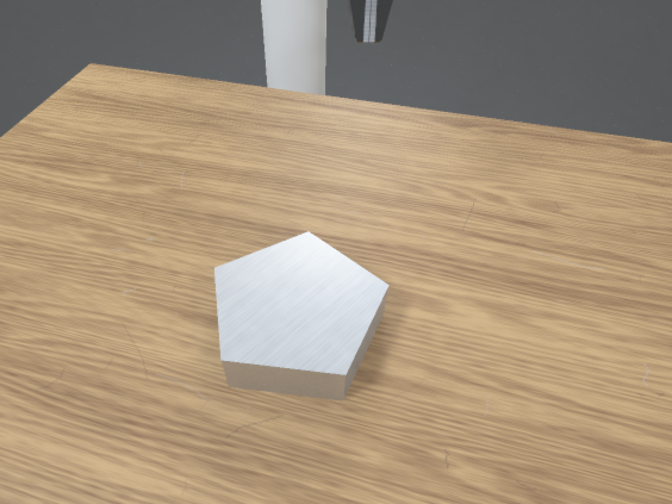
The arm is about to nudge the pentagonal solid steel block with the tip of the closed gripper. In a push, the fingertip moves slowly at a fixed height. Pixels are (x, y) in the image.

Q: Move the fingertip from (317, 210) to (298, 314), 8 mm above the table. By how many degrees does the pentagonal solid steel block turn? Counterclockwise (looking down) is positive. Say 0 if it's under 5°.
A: 0
